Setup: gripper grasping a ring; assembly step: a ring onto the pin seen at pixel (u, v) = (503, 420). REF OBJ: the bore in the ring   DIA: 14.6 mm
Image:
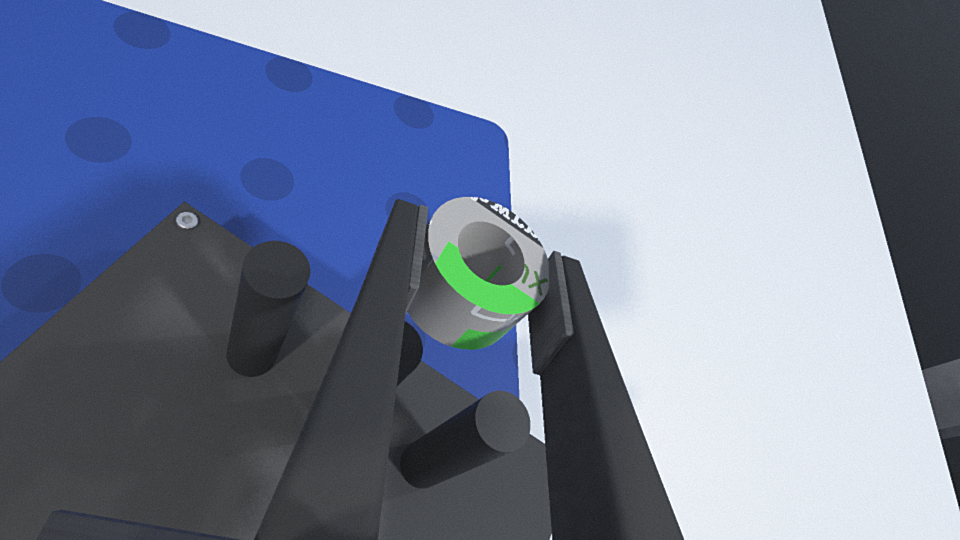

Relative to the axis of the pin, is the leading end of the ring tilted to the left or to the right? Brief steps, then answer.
Leading end at (456, 292)
10 mm back along its center line: (478, 267)
If it were straight, that would be at (475, 271)
The difference has a component of 2.9 px to the right
At about 4.73 px/mm, that's 2.9 / 4.73 = 0.6 mm
Its tail end leans asin(0.6 / 10) = 3° that way, so its leading end points to the left
So: Left
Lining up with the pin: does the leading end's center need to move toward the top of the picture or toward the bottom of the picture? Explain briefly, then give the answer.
Leading end at (456, 292), pin at (503, 420)
Gap along the axis ≈ 12.5 mm
Pushed straight on, it lands at (435, 315)
Its miss has a component of 95.1 px toward the top of the picture
Scale that way ≈ 4.27 px/mm
Offset = 95.1 / 4.27 = 22.3 mm
So: Down
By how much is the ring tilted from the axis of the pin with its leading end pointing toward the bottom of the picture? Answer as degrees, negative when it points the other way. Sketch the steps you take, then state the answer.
Leading end at (456, 292)
10 mm back along its center line: (478, 267)
If it were straight, that would be at (475, 271)
The difference has a component of 4.6 px toward the top of the picture
At about 4.42 px/mm, that's 4.6 / 4.42 = 1.0 mm
Its tail end leans asin(1.0 / 10) = 6° that way, so its leading end points toward the bottom of the picture
So: 6
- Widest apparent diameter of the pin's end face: 63 px
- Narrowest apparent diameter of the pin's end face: 53 px
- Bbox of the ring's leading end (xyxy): [397, 240, 511, 350]
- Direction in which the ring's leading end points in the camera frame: [-0.46, 0.52, 0.72]
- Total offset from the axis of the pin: 27.8 mm
